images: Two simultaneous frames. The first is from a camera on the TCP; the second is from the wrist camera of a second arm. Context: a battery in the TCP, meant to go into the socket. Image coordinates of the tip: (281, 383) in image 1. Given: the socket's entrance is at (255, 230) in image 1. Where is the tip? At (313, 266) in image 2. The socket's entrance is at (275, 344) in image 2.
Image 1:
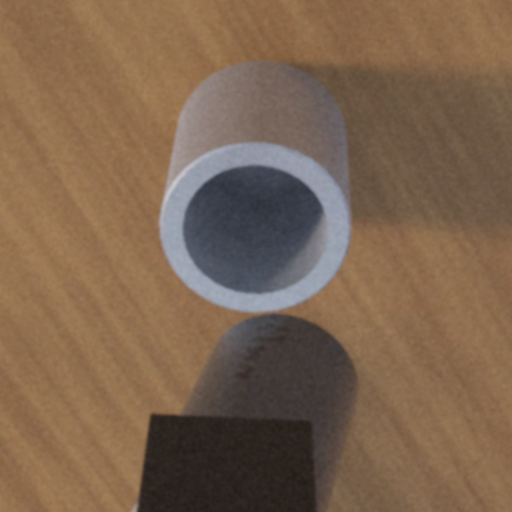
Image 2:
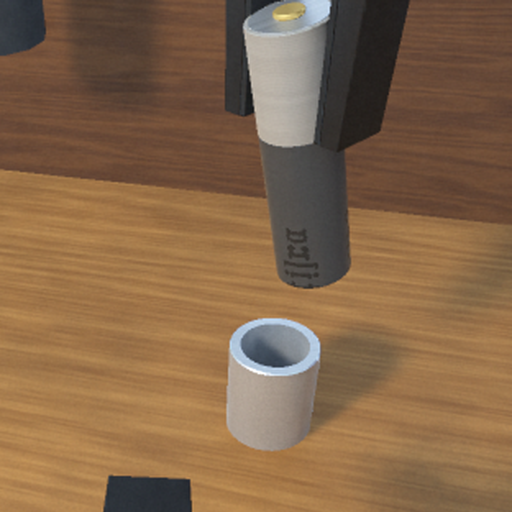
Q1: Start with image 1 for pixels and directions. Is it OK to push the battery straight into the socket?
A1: No. Tilt the battery's rear end 9° right and 6° farther from the camera, pivoting on its tip. Shift the battery 4.8 mm left and 7.2 mm closer to the camera. Then push it straight in.
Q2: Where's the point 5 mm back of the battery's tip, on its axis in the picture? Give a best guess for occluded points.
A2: (275, 400)
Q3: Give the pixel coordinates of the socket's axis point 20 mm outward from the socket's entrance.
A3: (250, 297)
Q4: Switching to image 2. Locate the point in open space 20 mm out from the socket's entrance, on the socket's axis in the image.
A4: (280, 293)
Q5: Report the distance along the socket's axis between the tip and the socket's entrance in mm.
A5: 30.4 mm
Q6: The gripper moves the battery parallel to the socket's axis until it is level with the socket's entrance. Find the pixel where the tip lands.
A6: (302, 348)
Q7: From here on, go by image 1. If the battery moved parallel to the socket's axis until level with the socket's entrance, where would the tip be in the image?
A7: (284, 274)
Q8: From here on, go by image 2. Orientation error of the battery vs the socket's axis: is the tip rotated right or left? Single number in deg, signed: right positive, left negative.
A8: 10
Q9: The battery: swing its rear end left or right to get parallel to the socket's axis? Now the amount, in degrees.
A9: Right, 10°
